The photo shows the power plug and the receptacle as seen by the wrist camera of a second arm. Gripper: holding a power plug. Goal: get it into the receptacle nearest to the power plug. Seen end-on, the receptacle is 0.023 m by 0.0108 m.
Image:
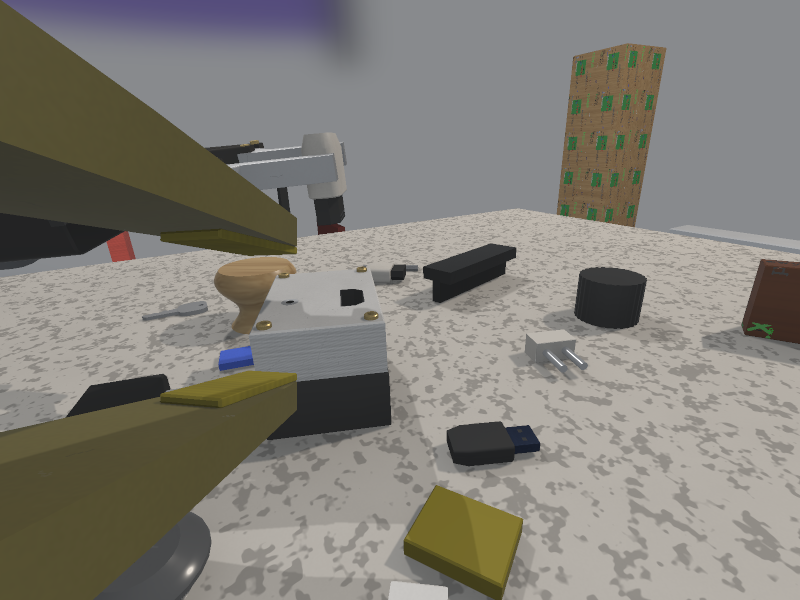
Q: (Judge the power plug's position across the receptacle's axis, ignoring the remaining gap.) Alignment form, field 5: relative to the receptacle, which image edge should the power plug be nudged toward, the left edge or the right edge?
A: Right edge

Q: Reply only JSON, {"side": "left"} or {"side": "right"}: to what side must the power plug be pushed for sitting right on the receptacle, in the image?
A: {"side": "right"}

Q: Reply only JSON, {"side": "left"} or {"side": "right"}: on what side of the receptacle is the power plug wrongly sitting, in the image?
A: {"side": "left"}

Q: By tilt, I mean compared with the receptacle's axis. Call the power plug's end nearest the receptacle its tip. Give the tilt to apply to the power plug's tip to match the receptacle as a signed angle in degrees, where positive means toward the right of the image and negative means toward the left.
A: -3°

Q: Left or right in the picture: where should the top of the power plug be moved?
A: Right

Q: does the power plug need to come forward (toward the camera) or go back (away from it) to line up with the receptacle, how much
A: forward, 5 mm

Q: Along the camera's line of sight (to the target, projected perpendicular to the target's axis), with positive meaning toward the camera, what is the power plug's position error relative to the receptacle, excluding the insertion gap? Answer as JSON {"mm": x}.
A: {"mm": -5}

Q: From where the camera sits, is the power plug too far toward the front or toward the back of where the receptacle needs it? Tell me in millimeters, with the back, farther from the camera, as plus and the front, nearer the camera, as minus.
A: +5 mm
